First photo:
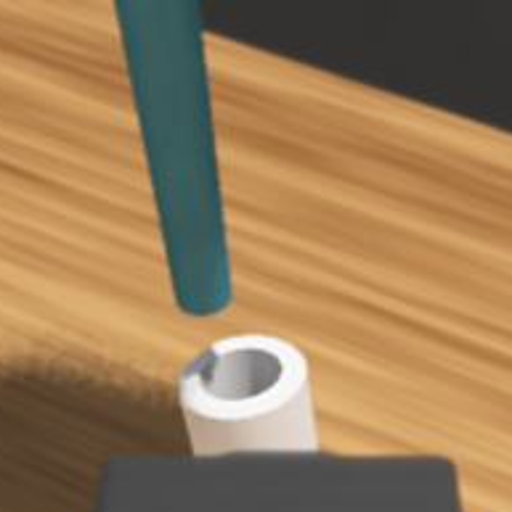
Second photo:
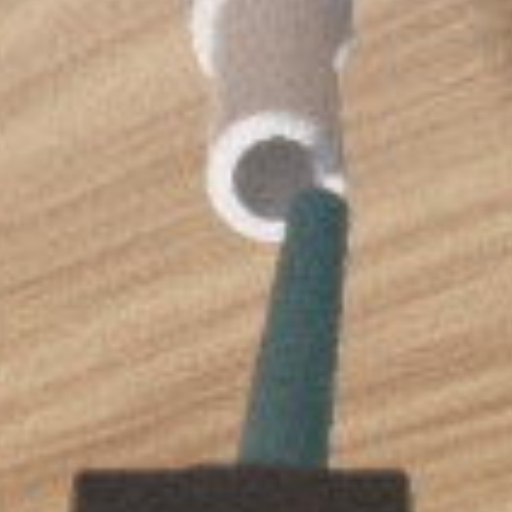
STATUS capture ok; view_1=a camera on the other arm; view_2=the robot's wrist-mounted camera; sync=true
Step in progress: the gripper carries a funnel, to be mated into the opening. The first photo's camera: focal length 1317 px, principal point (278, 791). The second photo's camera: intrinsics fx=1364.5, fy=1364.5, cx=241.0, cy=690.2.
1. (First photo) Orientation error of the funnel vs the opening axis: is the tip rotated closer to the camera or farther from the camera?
Farther
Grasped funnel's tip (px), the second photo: (318, 215)
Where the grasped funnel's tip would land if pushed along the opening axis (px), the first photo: (217, 360)
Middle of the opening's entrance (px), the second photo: (277, 180)
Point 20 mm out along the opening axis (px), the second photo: (280, 290)
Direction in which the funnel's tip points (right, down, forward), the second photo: [0.12, -0.76, 0.64]
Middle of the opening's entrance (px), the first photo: (240, 373)

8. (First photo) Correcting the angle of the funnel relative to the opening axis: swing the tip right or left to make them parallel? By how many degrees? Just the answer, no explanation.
Right, 2°

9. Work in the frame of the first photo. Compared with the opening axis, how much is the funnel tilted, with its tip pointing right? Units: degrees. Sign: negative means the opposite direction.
-2
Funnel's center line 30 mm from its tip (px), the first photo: (159, 20)

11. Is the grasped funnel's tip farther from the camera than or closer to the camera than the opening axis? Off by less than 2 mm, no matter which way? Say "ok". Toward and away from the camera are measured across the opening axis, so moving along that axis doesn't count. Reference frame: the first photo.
Farther

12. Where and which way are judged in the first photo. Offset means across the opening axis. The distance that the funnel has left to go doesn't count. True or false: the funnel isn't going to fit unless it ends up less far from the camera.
True
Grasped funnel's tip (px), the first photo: (204, 296)
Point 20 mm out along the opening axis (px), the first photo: (207, 207)
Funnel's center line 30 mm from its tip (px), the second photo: (290, 402)
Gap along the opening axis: 8.2 mm
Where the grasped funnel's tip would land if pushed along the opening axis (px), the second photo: (315, 172)
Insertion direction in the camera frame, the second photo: [0.00, -0.76, 0.65]

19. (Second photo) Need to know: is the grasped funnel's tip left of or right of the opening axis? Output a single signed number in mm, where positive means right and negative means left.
4.0

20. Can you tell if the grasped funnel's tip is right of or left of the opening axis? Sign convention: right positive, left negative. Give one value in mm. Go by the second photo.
4.0
